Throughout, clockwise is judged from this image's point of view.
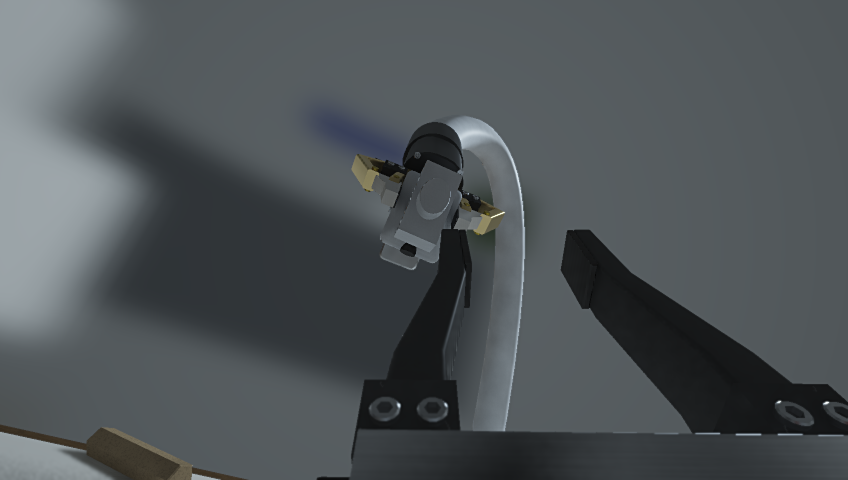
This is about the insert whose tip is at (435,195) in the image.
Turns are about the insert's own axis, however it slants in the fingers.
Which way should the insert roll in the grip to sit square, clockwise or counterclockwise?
Counterclockwise
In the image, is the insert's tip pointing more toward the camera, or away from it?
Toward
